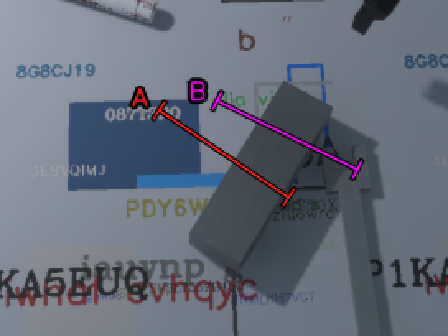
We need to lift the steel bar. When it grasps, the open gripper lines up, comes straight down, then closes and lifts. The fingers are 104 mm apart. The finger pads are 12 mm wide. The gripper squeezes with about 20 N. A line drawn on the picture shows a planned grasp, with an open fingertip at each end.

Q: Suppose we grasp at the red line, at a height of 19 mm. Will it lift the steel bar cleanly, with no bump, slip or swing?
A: Yes
